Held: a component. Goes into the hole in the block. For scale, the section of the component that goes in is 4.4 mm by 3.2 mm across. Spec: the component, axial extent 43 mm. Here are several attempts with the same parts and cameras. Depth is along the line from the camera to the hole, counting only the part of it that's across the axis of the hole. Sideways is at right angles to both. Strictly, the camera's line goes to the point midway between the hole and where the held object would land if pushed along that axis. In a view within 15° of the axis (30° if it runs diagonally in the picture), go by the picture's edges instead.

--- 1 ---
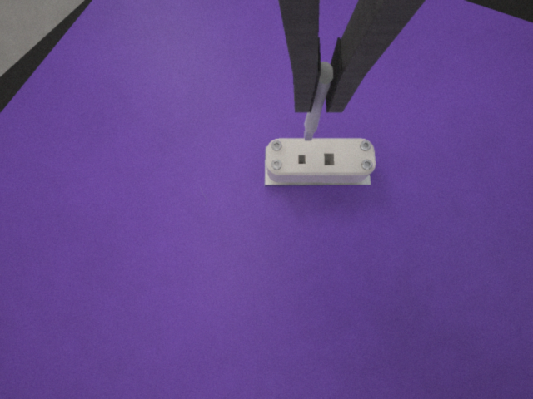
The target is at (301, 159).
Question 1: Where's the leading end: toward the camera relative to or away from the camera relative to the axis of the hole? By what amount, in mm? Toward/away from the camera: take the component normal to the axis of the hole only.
0.0 mm

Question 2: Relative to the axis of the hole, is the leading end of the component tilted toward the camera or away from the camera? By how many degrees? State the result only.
0 degrees

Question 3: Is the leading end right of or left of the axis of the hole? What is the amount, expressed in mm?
0.0 mm

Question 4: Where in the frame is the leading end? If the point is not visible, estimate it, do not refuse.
(307, 136)

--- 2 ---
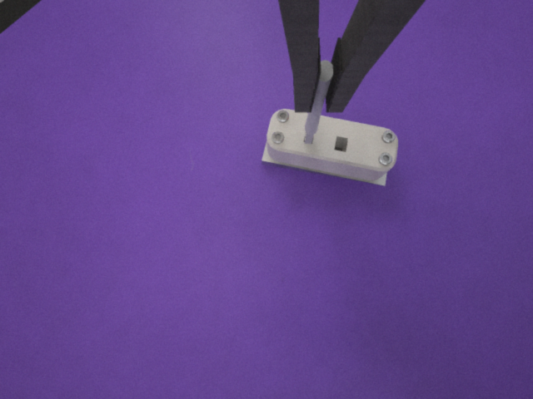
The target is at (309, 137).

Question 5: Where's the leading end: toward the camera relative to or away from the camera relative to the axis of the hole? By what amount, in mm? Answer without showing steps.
Toward, 1.3 mm

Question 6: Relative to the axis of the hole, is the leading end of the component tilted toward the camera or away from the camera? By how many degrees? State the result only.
Toward, 3 degrees

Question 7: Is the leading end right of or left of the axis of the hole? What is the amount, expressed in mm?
Left, 0.1 mm

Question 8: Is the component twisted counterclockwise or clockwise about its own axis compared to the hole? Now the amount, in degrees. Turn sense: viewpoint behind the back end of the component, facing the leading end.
Counterclockwise, 4 degrees

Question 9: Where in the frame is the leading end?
(308, 139)

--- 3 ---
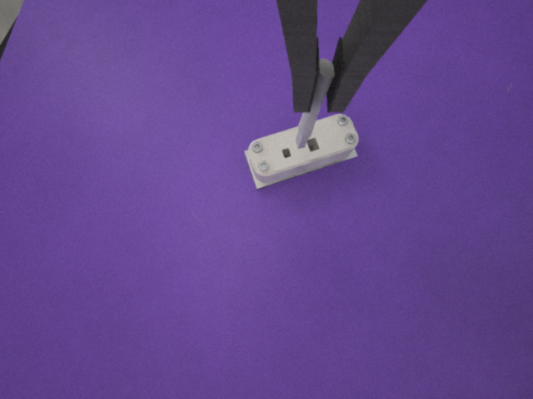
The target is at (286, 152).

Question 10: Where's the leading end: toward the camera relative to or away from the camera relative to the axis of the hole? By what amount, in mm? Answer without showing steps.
Toward, 3.7 mm

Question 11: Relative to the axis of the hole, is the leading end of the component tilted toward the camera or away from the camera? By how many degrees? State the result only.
Toward, 11 degrees

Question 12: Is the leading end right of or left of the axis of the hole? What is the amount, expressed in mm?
Right, 5.6 mm

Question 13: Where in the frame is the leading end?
(299, 144)

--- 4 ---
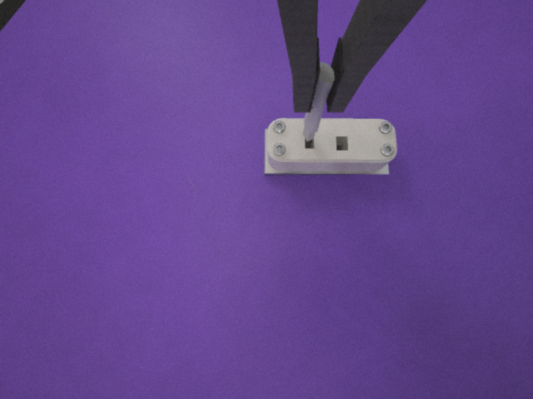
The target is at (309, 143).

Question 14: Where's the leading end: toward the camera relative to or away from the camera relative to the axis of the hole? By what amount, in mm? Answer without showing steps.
Away, 2.6 mm

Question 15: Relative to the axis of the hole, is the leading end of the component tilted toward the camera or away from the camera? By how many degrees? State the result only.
Toward, 1 degree

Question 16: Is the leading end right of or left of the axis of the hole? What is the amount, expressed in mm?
Left, 1.7 mm

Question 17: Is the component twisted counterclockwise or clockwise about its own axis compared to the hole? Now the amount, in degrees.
Counterclockwise, 27 degrees

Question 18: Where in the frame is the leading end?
(307, 136)

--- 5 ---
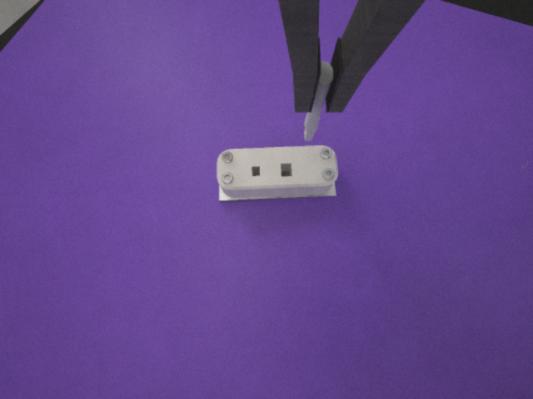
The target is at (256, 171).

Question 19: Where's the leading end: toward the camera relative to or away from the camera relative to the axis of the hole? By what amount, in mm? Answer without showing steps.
Away, 13.9 mm

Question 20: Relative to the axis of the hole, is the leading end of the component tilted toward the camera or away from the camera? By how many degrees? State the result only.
Away, 2 degrees

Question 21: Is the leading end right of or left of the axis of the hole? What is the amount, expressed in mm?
Right, 23.3 mm

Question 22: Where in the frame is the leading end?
(307, 136)

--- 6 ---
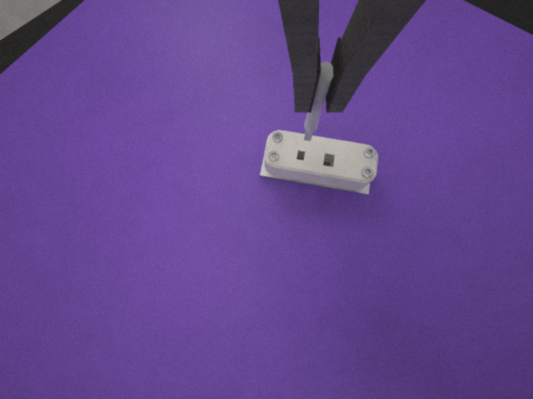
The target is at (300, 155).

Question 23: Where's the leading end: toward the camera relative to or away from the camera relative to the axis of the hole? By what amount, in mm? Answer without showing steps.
Away, 0.8 mm

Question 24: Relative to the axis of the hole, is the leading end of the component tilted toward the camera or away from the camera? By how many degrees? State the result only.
0 degrees

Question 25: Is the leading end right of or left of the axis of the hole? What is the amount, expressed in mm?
Right, 0.9 mm

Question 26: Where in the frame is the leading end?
(307, 136)

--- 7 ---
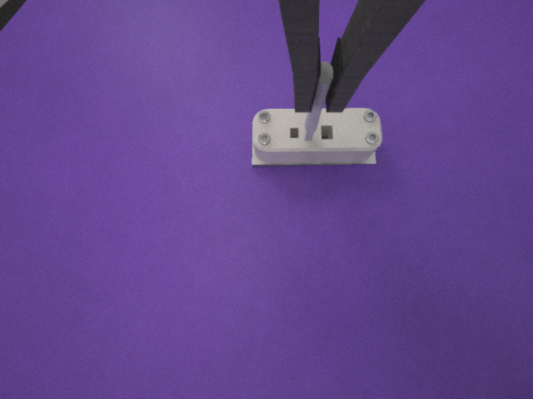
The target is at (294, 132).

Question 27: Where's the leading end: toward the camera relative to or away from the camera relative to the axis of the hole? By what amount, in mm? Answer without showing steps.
Toward, 0.7 mm

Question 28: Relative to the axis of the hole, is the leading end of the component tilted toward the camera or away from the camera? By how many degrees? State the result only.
0 degrees

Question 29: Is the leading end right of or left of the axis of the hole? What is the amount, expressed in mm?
Right, 6.4 mm

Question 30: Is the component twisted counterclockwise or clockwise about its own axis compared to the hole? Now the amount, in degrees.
Clockwise, 1 degree

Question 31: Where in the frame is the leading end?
(307, 136)

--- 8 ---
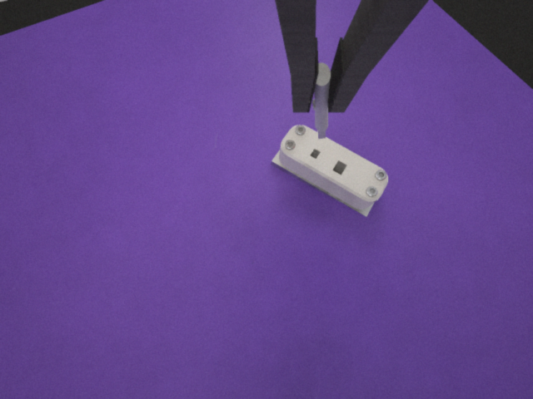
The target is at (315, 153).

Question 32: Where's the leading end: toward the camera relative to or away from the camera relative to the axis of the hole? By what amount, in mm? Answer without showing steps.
Toward, 3.2 mm

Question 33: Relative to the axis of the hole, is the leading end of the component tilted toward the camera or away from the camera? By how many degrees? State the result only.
Away, 11 degrees

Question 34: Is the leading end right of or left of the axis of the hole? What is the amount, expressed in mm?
Left, 0.8 mm

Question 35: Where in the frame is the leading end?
(321, 134)
